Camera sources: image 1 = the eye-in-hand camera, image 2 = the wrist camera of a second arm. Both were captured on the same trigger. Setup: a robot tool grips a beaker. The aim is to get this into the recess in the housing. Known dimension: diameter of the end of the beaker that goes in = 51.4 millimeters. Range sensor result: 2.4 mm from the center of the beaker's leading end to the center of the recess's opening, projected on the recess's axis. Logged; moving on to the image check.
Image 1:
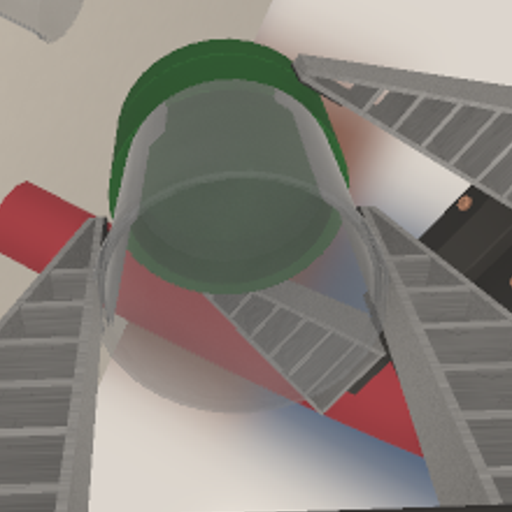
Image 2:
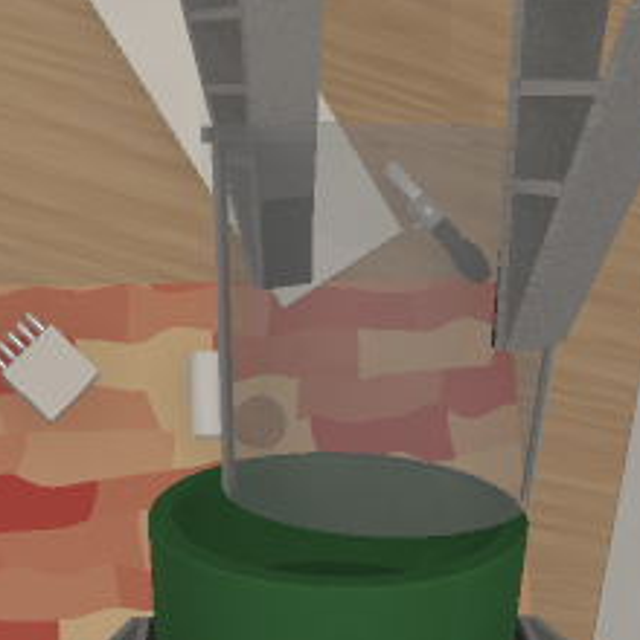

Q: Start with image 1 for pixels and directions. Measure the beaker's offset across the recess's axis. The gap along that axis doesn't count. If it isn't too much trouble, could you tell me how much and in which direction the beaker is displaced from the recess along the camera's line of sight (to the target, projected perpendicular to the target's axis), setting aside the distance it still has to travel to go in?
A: 8.2 mm toward the camera
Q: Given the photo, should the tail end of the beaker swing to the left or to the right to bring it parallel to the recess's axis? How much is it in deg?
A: Right, 1°
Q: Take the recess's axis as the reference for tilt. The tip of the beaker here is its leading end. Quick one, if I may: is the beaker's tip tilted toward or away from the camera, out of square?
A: Away
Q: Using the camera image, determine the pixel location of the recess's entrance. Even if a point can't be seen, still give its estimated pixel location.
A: (228, 200)
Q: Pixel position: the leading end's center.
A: (228, 176)
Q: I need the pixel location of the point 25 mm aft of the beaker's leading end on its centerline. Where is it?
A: (232, 227)
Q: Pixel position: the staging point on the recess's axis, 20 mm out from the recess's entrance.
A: (233, 243)
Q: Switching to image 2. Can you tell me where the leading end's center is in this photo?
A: (374, 484)
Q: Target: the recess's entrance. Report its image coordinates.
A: (336, 508)
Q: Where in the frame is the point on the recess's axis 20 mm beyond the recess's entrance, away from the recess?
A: (340, 388)
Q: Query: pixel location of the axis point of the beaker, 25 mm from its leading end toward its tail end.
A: (384, 332)
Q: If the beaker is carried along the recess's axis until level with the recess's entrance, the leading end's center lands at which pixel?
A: (374, 498)
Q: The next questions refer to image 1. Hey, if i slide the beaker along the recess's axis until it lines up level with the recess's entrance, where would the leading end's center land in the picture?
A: (228, 172)
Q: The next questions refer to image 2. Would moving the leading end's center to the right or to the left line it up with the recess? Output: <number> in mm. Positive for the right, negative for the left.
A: -6.2
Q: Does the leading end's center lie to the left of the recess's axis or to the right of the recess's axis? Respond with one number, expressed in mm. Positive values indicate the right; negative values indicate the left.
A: 6.2
